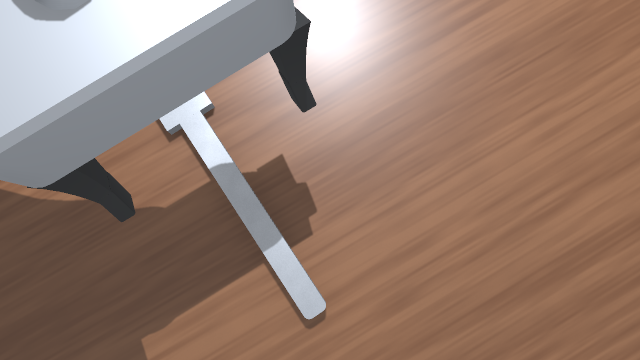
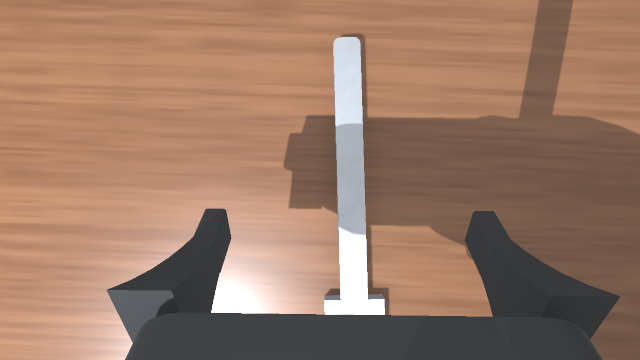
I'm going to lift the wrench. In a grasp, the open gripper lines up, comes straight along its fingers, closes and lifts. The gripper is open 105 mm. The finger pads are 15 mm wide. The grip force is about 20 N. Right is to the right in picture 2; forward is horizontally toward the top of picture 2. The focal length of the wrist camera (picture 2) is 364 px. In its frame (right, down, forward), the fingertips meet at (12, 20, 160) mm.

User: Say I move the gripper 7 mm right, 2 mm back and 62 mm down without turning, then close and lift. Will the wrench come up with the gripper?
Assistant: Yes.

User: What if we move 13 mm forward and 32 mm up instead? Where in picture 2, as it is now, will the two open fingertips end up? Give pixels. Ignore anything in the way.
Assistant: (205, 198) and (503, 200)

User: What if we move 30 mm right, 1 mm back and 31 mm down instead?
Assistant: (302, 219) and (503, 221)

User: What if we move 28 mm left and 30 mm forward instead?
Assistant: (166, 155) and (403, 157)

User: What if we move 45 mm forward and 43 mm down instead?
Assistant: (249, 136) and (437, 137)

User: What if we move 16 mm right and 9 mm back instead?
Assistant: (264, 245) and (504, 248)

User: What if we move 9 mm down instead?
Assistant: (234, 222) and (460, 224)
